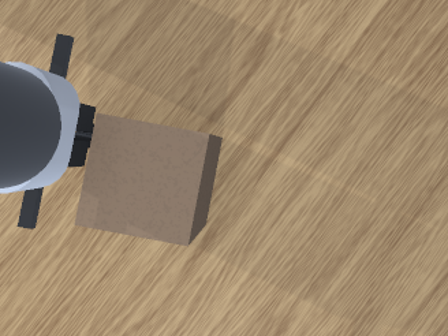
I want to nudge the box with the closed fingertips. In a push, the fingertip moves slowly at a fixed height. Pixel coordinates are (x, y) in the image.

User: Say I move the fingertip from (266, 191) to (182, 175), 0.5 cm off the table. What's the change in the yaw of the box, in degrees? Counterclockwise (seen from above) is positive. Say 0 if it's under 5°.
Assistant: 0
